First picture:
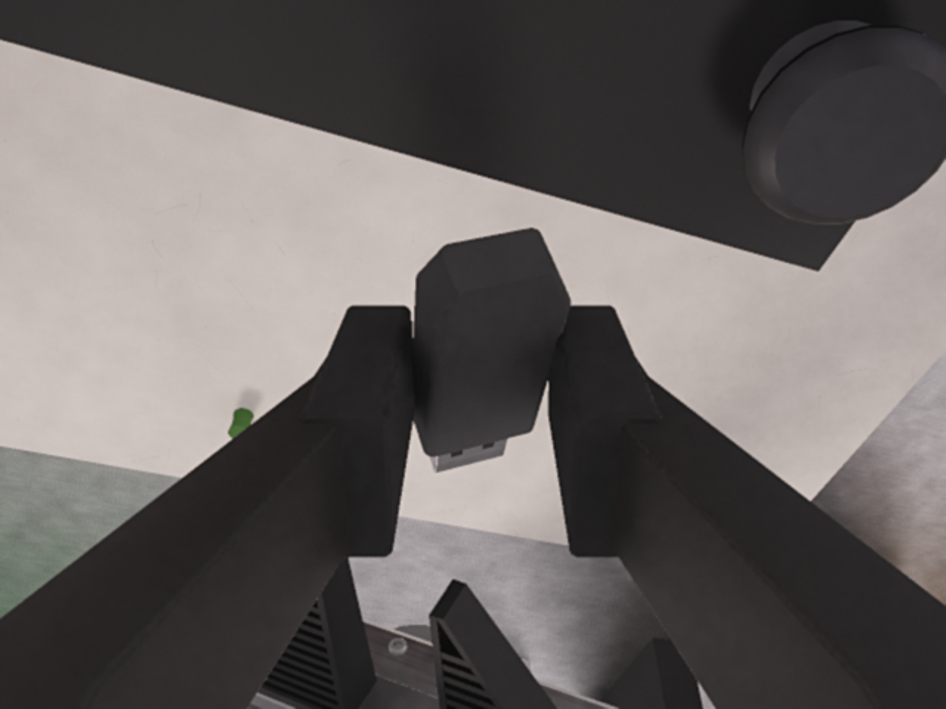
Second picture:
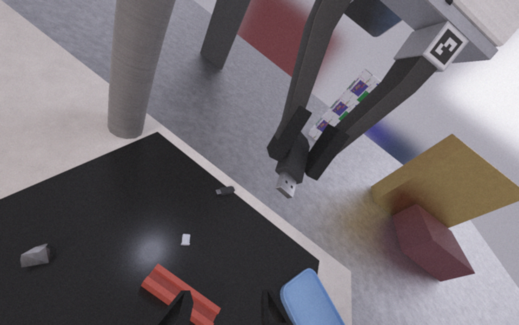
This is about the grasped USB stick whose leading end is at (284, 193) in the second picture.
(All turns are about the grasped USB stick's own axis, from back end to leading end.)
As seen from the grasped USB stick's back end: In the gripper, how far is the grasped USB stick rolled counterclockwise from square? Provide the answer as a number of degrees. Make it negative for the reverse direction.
18.2
